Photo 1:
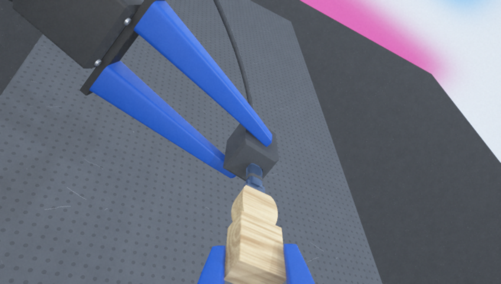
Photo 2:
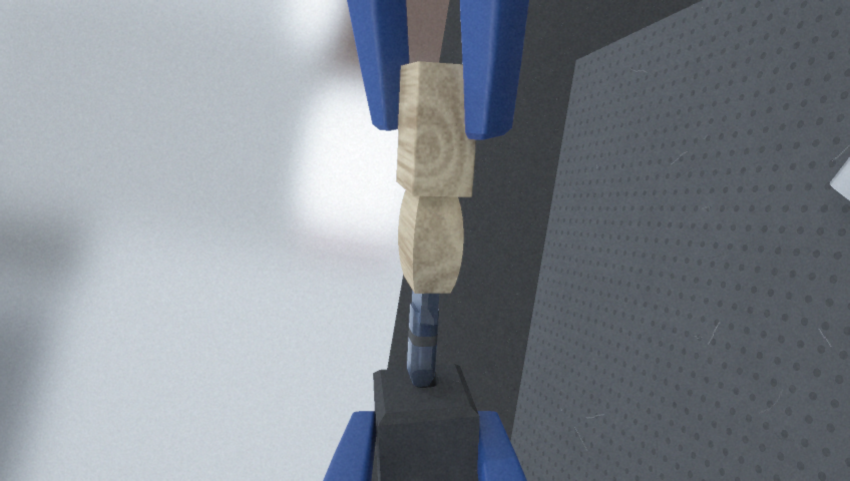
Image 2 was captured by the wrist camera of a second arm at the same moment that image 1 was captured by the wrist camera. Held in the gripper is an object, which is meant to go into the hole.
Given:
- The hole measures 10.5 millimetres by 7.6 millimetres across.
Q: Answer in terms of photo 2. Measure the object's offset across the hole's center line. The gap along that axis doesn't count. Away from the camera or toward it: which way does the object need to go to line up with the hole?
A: away
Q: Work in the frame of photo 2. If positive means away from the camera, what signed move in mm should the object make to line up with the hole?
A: +2 mm
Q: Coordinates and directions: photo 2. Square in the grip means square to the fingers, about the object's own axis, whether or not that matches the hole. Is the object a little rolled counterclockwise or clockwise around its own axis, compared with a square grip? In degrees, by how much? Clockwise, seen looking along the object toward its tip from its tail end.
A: clockwise, 31.8°
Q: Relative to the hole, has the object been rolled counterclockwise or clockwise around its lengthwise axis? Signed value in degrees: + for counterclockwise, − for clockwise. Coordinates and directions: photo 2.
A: 4.4
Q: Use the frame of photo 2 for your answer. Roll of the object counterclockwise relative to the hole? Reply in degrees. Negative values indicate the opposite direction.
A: 4.4
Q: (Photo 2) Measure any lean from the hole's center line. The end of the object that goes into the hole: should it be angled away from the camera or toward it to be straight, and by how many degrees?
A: Away from the camera, 3.8°
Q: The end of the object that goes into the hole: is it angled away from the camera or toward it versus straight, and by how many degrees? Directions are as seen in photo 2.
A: Toward the camera, 3.8°
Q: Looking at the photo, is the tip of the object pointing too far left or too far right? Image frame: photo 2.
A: It's pointing too far left.
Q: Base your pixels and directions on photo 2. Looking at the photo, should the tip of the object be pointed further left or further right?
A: It should be pointed further right.
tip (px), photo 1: [254, 167]
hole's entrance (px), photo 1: [255, 170]
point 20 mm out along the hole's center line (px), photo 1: [255, 186]
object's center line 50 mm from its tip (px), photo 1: [254, 219]
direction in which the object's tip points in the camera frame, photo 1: [0.00, -0.53, 0.85]
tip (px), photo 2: [420, 380]
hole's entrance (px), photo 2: [425, 378]
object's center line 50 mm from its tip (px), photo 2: [430, 212]
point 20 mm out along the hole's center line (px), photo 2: [424, 316]
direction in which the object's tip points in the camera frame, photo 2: [-0.06, 0.97, 0.23]
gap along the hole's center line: 0 mm
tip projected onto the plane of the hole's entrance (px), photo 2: [420, 382]
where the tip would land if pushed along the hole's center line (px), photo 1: [254, 166]
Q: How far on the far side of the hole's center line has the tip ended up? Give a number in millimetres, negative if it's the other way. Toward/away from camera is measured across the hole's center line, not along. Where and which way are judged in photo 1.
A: -3
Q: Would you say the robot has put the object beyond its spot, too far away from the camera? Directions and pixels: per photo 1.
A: No
